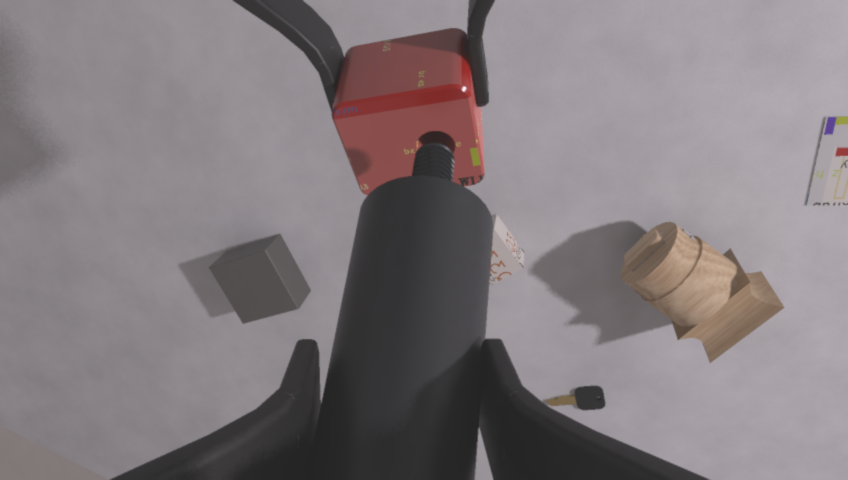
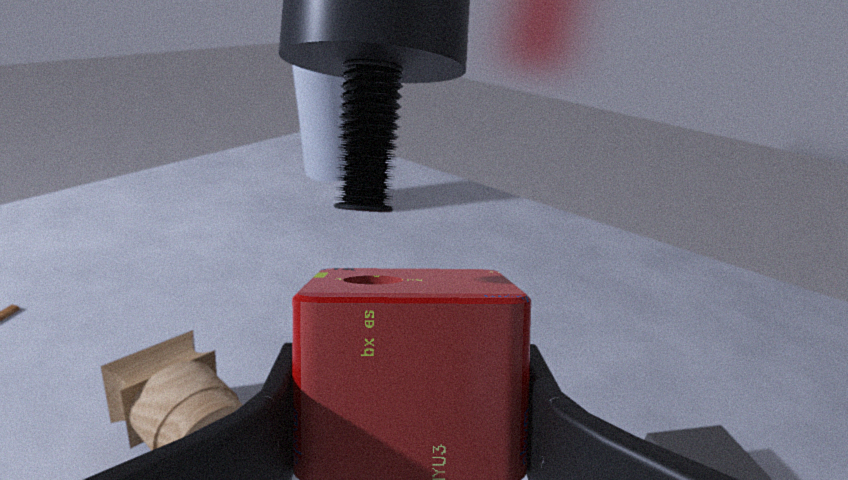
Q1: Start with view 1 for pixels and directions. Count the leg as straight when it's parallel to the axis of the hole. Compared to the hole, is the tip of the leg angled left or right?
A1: Right.
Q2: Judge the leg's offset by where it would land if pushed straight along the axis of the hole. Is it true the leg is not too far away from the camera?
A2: Yes
